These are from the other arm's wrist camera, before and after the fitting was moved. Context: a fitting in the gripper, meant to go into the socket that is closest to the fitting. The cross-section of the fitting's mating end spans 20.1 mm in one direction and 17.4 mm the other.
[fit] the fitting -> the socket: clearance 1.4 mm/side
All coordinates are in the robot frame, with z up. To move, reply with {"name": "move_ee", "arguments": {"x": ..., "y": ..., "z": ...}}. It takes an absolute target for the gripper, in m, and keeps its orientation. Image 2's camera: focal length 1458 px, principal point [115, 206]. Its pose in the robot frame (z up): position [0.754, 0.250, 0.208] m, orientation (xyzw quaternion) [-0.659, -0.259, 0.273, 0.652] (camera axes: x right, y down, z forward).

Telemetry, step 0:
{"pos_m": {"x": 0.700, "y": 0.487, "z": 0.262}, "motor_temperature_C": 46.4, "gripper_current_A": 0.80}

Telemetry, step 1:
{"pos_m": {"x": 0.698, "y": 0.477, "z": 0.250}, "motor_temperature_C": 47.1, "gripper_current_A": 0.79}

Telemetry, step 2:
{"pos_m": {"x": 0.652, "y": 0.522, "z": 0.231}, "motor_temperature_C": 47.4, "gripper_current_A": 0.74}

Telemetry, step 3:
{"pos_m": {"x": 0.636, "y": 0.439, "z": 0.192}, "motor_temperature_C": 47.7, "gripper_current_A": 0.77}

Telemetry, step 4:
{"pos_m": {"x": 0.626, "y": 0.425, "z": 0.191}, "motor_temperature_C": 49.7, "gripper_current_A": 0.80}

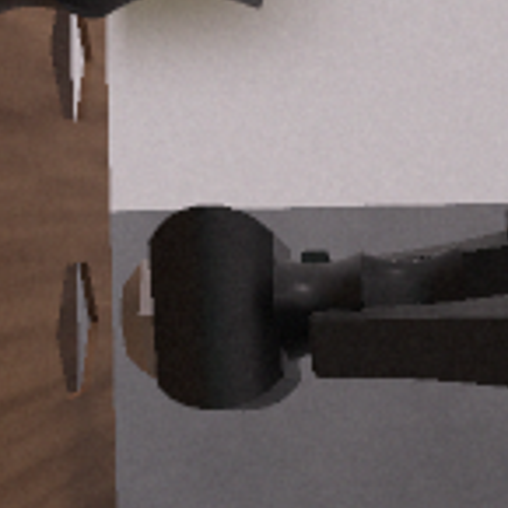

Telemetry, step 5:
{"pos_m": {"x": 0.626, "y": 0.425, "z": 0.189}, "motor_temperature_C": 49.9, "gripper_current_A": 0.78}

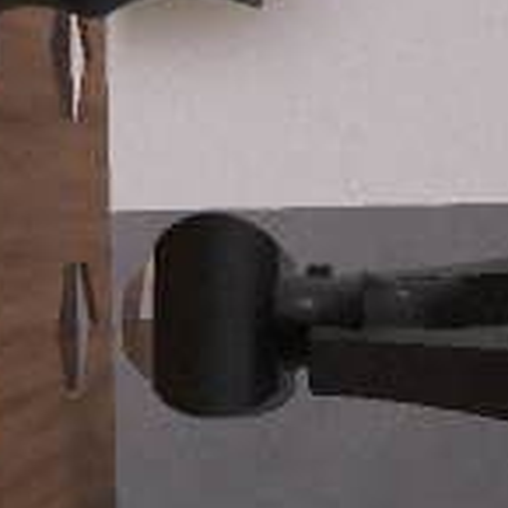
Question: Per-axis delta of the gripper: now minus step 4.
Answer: {"x": 0.000, "y": 0.000, "z": -0.002}
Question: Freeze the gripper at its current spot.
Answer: {"name": "move_ee", "arguments": {"x": 0.626, "y": 0.425, "z": 0.189}}
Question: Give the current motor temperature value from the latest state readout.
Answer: 49.9 C
